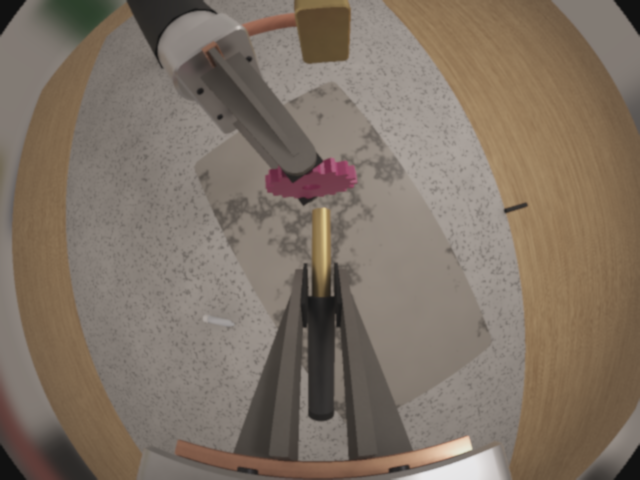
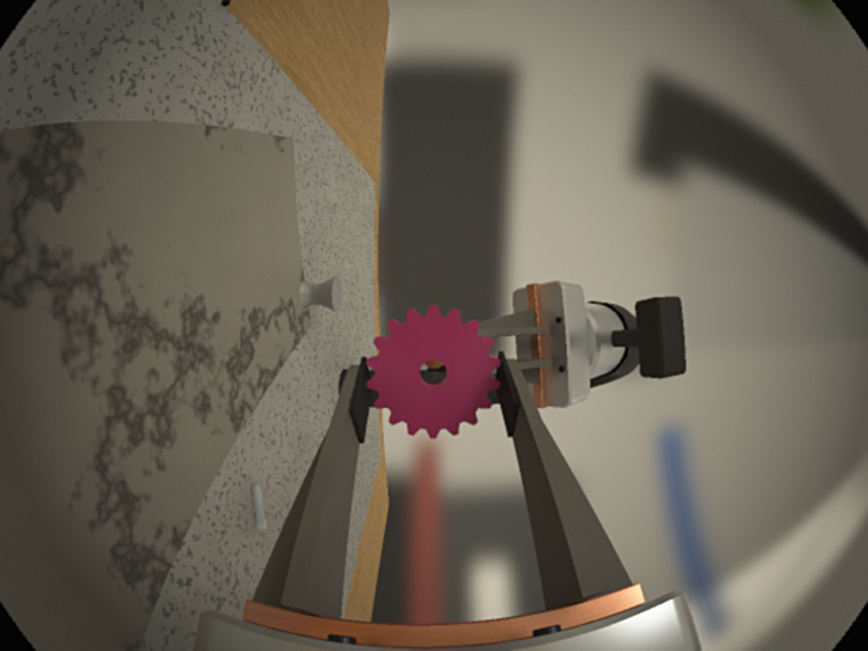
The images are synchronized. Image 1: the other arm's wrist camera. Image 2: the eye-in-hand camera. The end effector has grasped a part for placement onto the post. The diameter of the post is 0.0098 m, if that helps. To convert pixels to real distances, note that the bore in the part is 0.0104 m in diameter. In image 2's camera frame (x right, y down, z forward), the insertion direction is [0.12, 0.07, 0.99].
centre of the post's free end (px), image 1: (321, 210)
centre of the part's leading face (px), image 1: (311, 187)
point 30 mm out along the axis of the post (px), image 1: (321, 161)
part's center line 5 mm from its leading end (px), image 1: (310, 178)
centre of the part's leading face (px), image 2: (433, 371)
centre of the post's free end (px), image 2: (433, 357)
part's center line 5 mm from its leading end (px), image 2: (433, 373)
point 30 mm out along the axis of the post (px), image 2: (422, 359)
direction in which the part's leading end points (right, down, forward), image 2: [-0.01, -0.01, 1.00]
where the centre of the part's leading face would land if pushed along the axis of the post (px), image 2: (437, 369)
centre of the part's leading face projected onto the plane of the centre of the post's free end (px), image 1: (311, 210)
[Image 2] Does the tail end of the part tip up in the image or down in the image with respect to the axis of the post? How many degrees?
4° down
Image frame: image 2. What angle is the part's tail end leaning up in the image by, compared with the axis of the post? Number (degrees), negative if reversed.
-4
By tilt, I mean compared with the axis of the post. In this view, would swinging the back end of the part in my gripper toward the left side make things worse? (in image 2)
No
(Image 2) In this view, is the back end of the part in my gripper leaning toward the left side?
No
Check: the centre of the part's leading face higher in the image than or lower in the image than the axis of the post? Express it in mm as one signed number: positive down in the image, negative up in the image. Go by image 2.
5.1
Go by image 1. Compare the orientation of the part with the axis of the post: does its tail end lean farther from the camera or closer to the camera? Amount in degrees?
7° closer
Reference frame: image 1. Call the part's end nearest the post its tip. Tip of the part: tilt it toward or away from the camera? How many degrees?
Toward, 7°
